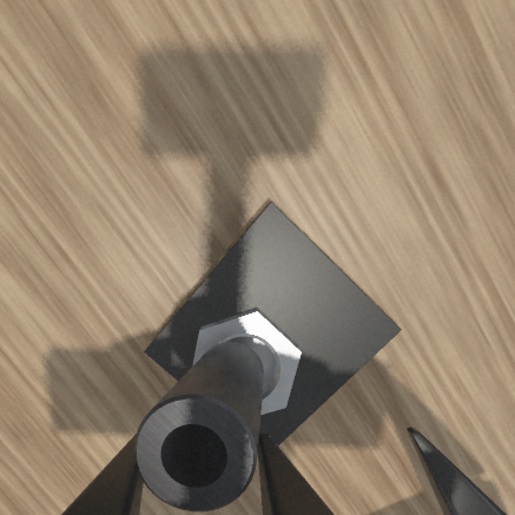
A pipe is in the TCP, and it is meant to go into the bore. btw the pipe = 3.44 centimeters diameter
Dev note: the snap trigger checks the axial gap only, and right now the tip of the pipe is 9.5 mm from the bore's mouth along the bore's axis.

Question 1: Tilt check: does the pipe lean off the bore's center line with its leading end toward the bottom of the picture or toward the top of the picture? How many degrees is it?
Down, 5°

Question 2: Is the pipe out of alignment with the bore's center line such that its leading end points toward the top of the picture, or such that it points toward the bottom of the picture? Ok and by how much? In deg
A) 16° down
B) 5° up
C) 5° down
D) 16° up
C

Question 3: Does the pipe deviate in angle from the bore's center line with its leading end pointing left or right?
Right

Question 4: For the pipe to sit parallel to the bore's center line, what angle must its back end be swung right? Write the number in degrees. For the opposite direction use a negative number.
3
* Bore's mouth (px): (243, 369)
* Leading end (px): (230, 374)
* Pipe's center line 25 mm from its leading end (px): (226, 384)
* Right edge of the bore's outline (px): (276, 370)
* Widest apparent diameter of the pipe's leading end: 66 px
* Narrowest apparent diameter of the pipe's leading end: 65 px
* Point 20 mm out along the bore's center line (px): (243, 380)
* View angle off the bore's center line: 15°
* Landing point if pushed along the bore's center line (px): (231, 370)
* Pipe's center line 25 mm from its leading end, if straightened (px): (228, 389)
